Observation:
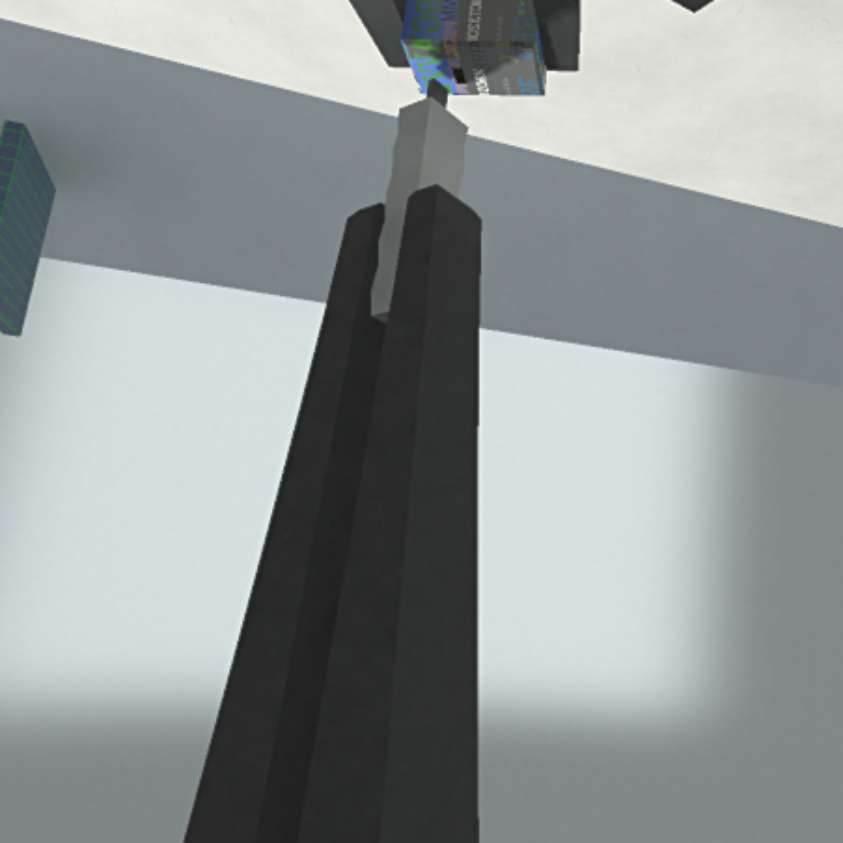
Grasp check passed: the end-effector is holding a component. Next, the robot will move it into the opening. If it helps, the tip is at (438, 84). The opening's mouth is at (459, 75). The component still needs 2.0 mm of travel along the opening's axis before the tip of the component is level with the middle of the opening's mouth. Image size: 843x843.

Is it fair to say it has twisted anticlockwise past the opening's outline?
Yes

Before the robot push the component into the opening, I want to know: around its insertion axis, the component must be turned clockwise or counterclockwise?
Clockwise

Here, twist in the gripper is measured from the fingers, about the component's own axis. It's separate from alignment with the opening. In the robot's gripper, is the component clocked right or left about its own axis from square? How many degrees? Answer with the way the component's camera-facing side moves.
Can't tell exactly from this view: probably between 15° left and 17° right. A closer look or another angle would help.

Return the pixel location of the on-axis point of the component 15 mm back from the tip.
(429, 156)

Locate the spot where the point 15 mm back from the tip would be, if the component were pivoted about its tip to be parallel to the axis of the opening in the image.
(429, 156)

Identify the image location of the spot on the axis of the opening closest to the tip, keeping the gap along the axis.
(458, 85)

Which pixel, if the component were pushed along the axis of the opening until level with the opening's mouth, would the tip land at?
(439, 75)
